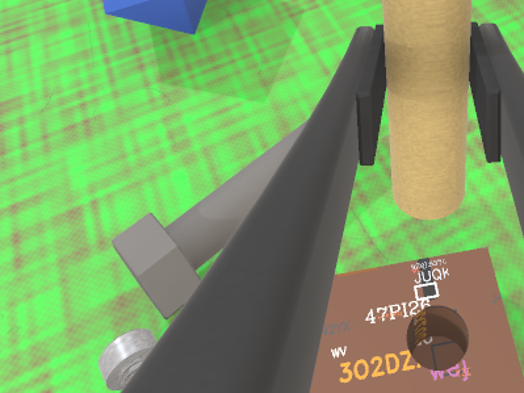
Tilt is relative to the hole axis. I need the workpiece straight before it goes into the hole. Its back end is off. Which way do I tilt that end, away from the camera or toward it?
Toward the camera.
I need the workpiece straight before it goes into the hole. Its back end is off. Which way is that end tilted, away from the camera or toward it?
Away from the camera.
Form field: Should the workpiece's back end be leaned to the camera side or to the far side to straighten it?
The back end should be leaned 8° to the camera side.
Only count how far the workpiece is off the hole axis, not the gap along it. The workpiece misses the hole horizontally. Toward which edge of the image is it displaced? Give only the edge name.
left
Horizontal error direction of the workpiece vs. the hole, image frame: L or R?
L
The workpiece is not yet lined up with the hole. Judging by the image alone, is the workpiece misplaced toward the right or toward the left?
Toward the left
